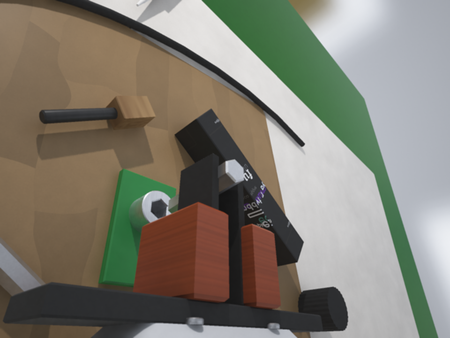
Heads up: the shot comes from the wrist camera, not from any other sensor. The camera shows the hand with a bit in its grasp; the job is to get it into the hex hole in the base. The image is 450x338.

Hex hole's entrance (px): [159, 208]
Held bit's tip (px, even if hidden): [175, 207]
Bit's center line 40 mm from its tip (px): [229, 173]
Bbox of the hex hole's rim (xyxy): [151, 199, 167, 218]
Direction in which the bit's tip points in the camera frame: [-0.62, 0.41, 0.67]
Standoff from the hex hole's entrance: 14 mm
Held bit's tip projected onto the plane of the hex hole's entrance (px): [158, 216]
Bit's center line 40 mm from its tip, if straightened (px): [238, 177]
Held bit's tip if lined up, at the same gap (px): [176, 200]
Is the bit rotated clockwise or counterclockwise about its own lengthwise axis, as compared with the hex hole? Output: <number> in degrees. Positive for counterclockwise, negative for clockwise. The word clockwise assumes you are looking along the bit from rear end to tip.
-1
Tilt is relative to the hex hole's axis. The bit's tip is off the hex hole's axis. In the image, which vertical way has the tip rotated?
Down
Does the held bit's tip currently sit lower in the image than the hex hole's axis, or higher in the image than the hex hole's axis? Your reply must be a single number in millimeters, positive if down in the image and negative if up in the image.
+3
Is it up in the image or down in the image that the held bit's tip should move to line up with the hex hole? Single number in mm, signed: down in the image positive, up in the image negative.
-3
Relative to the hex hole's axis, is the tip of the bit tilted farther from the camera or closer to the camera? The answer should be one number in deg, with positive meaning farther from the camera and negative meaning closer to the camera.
+5
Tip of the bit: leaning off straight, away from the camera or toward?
Away
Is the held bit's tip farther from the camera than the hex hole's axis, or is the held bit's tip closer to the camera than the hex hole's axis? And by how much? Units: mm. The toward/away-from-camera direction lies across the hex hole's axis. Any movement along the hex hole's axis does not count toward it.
Closer, 2 mm
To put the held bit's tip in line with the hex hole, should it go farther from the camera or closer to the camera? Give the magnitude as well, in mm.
Farther, 2 mm
